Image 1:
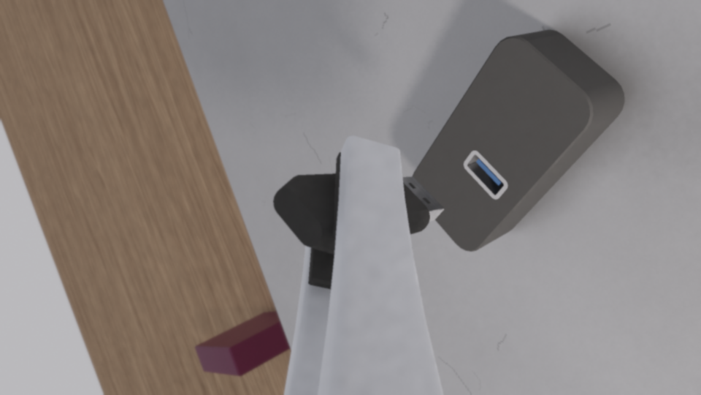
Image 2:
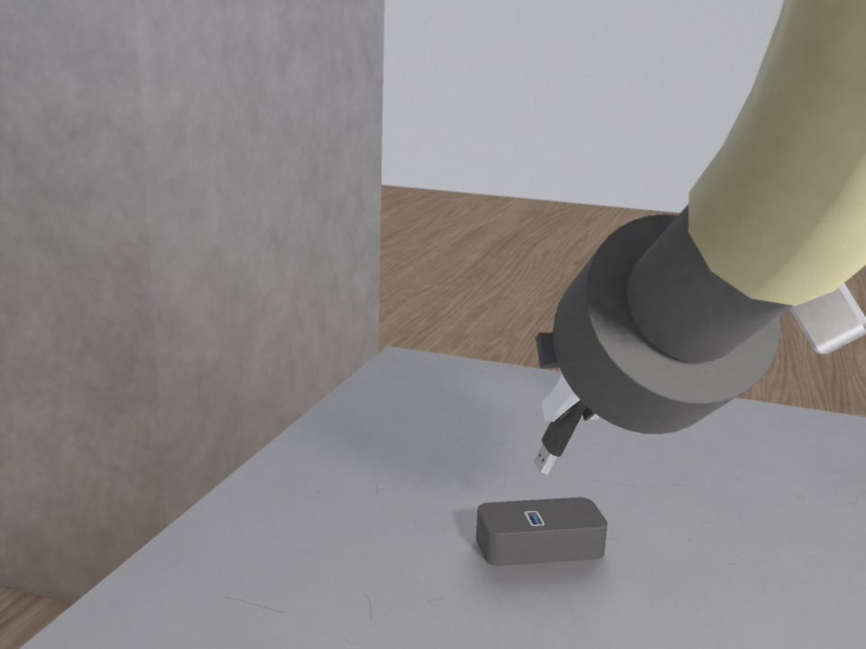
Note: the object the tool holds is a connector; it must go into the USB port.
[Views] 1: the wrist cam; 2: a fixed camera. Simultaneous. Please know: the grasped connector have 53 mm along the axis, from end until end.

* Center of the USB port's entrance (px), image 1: (485, 174)
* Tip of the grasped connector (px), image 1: (423, 198)
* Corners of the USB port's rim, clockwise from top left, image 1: (475, 153), (504, 184), (495, 195), (466, 165)
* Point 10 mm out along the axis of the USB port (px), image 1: (464, 183)
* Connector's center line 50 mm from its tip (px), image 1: (306, 215)
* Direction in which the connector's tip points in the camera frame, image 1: [0.53, -0.06, 0.85]
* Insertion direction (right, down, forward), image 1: [0.73, -0.28, 0.62]
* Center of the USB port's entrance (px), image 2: (534, 518)
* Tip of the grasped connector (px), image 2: (540, 468)
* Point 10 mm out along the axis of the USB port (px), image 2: (535, 500)
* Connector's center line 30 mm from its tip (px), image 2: (566, 417)
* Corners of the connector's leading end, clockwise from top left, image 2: (533, 461), (540, 463), (547, 475), (540, 473)
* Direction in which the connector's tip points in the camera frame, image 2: [-0.40, 0.88, 0.26]
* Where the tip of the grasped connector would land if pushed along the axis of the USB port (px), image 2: (536, 517)
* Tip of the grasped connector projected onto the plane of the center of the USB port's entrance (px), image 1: (486, 170)
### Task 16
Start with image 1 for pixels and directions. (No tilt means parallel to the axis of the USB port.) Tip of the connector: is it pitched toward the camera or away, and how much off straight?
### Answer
Away, 20.7°
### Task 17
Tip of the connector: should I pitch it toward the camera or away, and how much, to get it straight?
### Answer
Toward, 20.7°
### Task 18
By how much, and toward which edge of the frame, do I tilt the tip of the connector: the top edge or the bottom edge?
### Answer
6.2° toward the top edge
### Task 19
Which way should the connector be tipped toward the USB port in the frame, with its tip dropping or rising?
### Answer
rising
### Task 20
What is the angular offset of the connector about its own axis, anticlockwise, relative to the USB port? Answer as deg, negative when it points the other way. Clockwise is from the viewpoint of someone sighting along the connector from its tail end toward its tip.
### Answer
+1.6
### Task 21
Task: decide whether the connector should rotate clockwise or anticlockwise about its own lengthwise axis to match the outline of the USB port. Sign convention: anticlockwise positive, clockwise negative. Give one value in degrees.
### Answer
-1.6
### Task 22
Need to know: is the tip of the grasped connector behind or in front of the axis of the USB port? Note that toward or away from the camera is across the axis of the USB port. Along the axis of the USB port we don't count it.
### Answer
In front
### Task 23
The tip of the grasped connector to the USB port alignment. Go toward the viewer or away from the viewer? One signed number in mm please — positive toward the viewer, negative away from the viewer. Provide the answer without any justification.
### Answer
-1
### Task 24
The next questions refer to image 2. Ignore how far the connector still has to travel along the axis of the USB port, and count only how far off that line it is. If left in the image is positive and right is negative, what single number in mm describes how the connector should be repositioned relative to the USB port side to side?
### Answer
+1 mm
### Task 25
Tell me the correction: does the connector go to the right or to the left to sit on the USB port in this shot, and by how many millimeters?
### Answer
To the left, 1 millimeter
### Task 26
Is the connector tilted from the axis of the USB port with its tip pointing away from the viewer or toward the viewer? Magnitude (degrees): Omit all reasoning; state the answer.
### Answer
Toward, 4.6°
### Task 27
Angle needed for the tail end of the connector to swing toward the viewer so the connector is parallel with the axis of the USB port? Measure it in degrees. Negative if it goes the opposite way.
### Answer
+4.6
